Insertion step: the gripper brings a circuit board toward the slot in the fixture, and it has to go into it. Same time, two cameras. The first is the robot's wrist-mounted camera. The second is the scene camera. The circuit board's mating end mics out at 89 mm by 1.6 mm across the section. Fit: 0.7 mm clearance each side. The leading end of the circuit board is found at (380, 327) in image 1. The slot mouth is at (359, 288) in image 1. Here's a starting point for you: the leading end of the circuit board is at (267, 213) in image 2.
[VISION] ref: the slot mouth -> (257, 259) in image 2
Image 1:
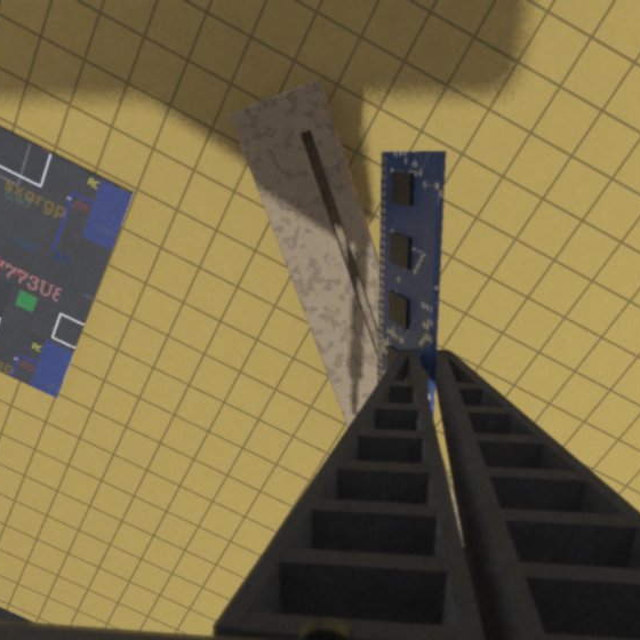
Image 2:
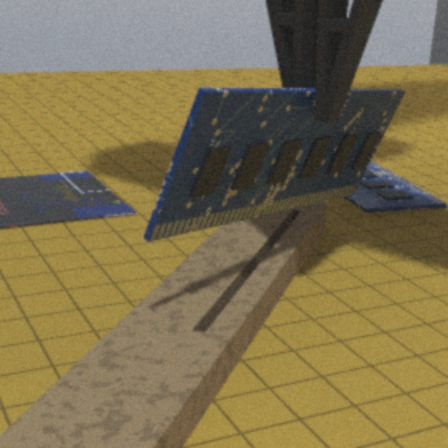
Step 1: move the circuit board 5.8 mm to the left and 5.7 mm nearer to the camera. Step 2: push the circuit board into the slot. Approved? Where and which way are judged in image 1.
Not yet. Swing the circuit board's back end 19° to the left and 6° further from the camera, pivoting on its leading end. Roll it 20° anticlockwise, as seen from its back end. Then make that move, and slide it straight in.
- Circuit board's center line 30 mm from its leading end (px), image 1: (427, 361)
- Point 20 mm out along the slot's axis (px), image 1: (358, 313)
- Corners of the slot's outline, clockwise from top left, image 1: (301, 137), (311, 133), (408, 418), (399, 420)
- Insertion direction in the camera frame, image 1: [0.10, -0.39, 0.92]
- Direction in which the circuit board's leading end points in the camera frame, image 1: [-0.23, -0.27, 0.93]
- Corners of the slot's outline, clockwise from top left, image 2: (292, 210), (301, 211), (206, 330), (193, 328)
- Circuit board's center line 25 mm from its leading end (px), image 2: (308, 120)
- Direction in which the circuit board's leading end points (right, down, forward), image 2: [-0.38, 0.81, 0.45]
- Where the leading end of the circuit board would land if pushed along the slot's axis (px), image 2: (264, 271)
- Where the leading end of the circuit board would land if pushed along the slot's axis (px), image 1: (379, 307)
